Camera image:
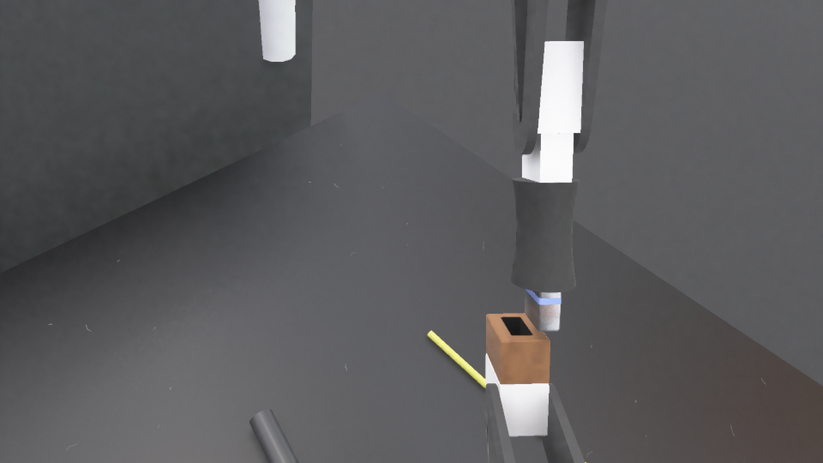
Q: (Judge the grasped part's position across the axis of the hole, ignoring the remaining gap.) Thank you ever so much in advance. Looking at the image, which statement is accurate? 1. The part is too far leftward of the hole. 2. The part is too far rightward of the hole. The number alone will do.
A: 2
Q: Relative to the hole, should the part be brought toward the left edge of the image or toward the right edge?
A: It should be brought toward the left edge.
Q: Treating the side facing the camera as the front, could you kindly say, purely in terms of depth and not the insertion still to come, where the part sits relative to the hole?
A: In front of it
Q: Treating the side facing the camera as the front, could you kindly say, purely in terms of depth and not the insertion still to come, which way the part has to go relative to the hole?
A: Toward the back
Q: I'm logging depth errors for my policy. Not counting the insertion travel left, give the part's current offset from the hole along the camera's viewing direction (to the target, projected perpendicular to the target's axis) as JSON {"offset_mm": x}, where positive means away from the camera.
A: {"offset_mm": -6.4}
